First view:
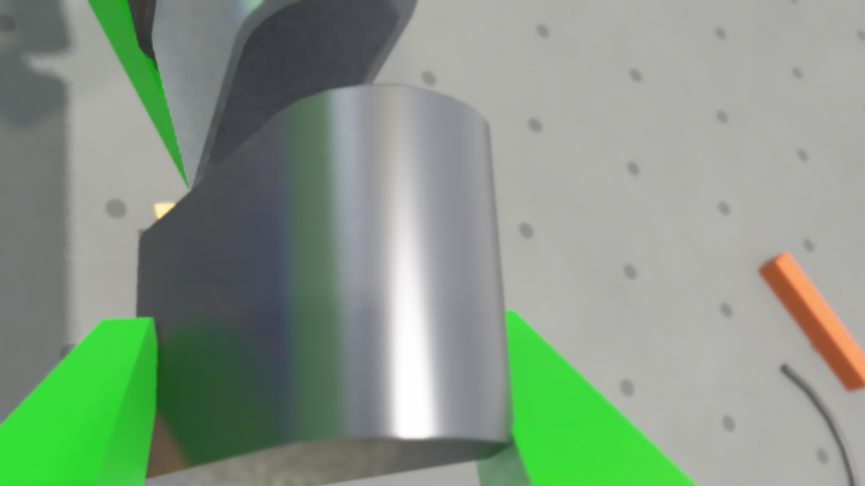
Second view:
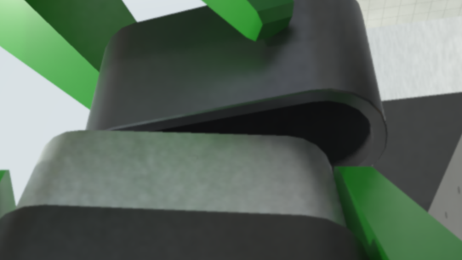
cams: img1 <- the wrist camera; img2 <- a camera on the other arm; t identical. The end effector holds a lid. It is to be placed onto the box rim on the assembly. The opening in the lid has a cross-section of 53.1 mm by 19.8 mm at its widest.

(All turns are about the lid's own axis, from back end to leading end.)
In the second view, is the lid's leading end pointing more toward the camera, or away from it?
Toward

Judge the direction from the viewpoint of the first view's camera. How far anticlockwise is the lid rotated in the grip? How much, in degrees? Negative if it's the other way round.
-32

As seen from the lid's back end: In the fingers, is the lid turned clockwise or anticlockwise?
Clockwise

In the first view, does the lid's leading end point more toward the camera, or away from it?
Away
